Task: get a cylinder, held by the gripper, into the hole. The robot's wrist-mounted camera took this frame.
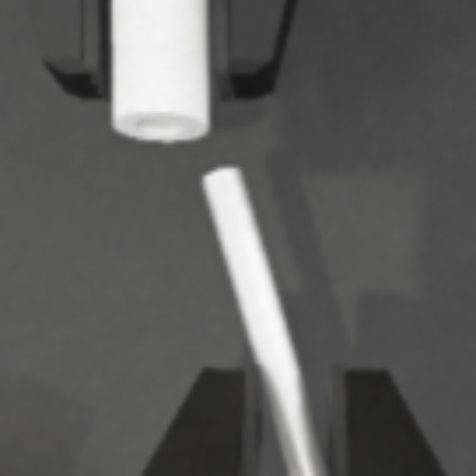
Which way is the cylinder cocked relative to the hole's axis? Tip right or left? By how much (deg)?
17° left
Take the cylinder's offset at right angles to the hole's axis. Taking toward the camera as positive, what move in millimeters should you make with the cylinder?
-3 mm
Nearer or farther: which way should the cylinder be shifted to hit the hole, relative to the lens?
Farther
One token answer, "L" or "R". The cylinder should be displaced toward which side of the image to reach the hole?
L
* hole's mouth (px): (161, 127)
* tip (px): (220, 174)
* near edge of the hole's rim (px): (160, 120)
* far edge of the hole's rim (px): (161, 133)
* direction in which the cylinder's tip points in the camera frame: [-0.29, -0.96, -0.06]
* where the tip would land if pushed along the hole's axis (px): (220, 121)
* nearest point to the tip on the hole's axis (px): (161, 179)
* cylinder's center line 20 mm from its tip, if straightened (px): (220, 333)
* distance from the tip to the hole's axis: 8 mm
